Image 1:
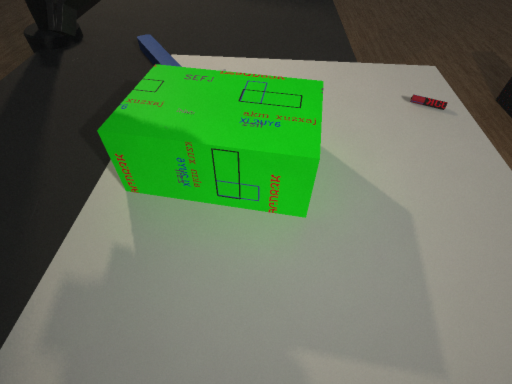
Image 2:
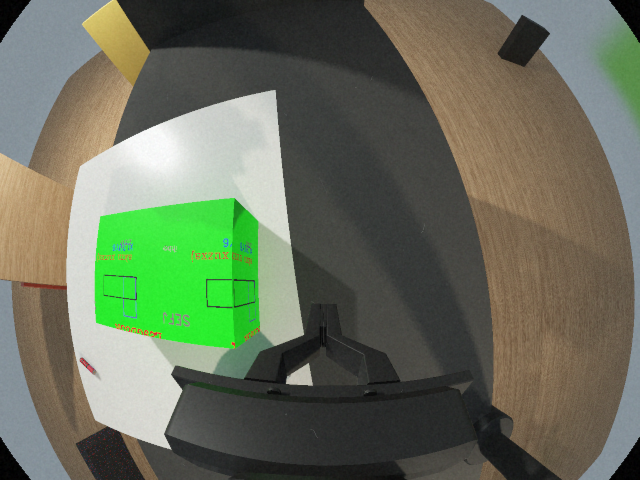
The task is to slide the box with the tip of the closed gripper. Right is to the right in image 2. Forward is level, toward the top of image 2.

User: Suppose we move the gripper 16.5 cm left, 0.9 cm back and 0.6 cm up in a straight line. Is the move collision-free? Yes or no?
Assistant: Yes
